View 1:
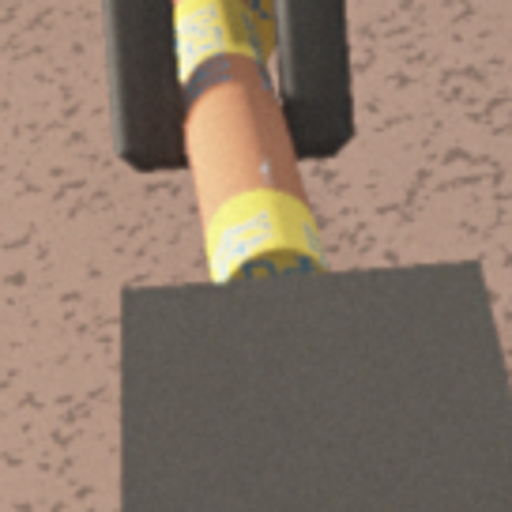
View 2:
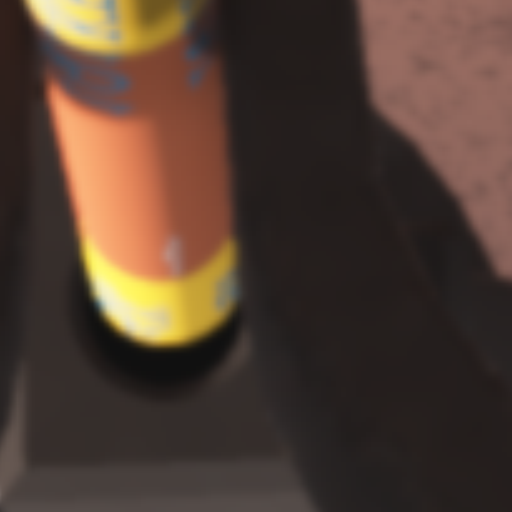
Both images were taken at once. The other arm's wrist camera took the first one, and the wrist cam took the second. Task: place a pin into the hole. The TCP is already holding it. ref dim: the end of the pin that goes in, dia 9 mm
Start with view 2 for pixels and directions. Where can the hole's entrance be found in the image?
(165, 296)
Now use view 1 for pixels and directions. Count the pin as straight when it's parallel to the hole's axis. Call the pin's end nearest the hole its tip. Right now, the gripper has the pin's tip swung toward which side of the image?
Right
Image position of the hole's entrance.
(286, 390)
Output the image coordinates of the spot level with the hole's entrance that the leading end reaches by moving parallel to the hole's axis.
(287, 391)
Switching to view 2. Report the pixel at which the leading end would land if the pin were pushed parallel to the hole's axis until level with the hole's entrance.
(167, 293)
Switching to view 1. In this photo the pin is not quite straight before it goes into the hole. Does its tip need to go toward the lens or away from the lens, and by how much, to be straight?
Away from the lens, 10°
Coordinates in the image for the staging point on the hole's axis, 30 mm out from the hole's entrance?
(261, 162)
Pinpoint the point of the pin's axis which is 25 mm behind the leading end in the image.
(246, 170)
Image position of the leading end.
(277, 299)
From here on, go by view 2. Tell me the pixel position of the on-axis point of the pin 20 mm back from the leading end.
(148, 143)
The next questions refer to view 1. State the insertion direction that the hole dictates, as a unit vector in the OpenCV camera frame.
[0.13, 0.54, -0.83]
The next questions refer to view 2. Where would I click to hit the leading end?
(168, 265)
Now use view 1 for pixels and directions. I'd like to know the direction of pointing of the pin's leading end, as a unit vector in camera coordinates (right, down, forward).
[0.18, 0.38, -0.91]
